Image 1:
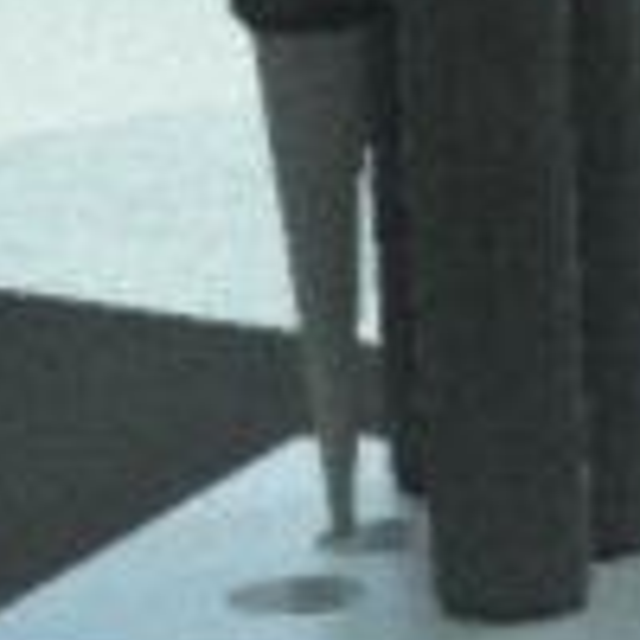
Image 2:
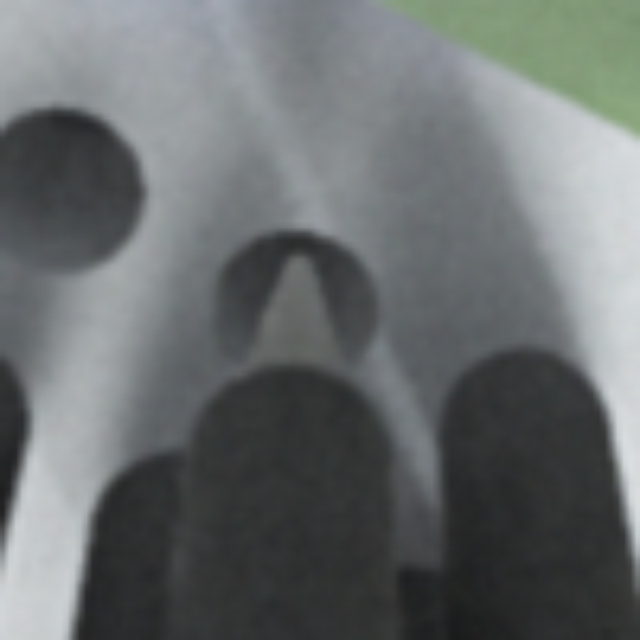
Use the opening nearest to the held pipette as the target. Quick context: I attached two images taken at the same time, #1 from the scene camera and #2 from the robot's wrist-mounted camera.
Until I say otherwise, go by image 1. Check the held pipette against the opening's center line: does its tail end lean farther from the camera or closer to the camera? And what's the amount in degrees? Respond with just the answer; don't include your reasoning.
0°
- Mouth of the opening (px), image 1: (383, 536)
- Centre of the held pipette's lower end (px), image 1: (344, 536)
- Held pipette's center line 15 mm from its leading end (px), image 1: (326, 282)
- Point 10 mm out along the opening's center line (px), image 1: (371, 368)
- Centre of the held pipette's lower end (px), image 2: (299, 268)
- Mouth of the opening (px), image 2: (294, 312)
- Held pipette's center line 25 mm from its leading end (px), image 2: (292, 425)
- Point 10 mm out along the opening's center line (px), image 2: (292, 372)
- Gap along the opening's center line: 0.2 mm
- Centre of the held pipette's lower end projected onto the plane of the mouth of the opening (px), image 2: (299, 267)
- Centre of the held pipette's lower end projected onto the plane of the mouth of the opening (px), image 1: (344, 539)
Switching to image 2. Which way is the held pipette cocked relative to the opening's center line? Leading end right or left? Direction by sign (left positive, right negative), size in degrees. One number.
0
